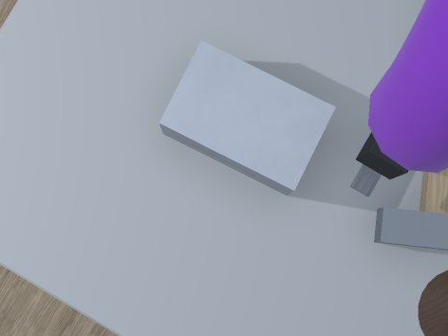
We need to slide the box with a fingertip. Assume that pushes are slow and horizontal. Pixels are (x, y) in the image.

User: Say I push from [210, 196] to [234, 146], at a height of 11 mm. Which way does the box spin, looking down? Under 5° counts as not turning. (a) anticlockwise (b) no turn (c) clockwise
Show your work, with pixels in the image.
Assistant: In the image, it goes mostly up.
The center of mass is at [245, 121].
The push's line passes through the center of mass.
Pushing up, through the center of mass, slides it with almost no turn.
Answer: b
